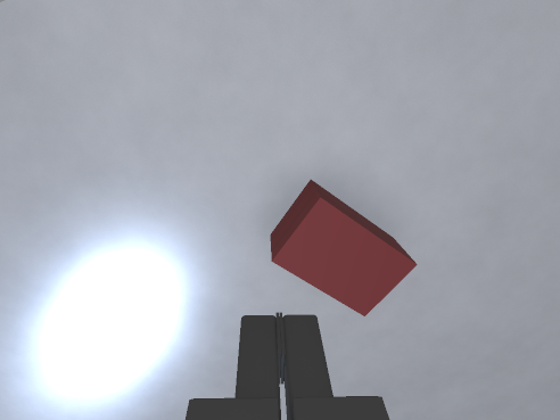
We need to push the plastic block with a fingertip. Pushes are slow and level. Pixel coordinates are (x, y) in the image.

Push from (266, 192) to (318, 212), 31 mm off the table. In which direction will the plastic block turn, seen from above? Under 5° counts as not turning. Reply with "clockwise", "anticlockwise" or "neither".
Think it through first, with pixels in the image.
In the image, it goes mostly right.
The center of mass is at (338, 248).
The push's line passes above the center of mass.
Pushing right, above the center of mass, turns it clockwise.
Answer: clockwise
